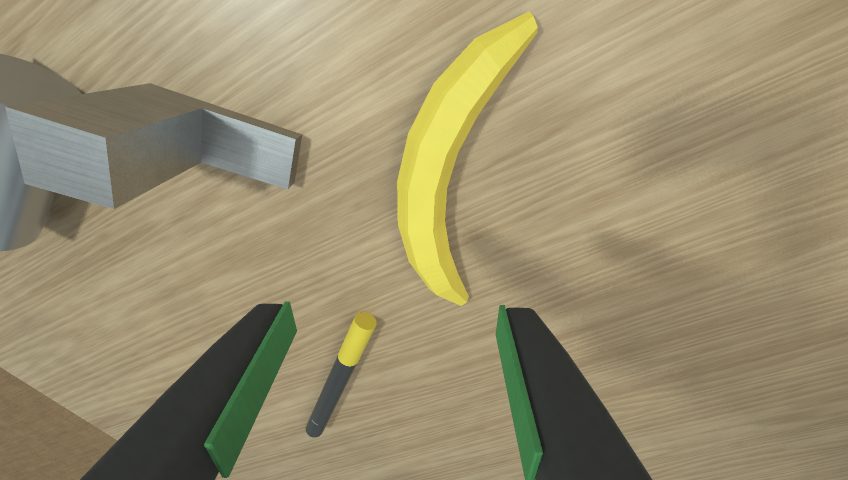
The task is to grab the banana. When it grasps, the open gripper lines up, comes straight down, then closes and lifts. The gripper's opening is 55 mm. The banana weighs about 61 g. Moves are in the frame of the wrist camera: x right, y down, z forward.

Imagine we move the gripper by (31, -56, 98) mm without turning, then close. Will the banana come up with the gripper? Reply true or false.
false

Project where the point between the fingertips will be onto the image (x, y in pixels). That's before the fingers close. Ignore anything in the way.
(465, 176)

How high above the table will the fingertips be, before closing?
5 mm

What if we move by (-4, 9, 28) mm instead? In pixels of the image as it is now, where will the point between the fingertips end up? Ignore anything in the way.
(390, 324)

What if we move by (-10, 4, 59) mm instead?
(383, 297)

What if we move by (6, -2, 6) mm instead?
(417, 304)

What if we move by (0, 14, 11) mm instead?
(398, 356)

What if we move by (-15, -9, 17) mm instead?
(351, 279)

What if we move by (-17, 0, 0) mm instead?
(332, 317)

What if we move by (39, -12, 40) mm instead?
(504, 263)
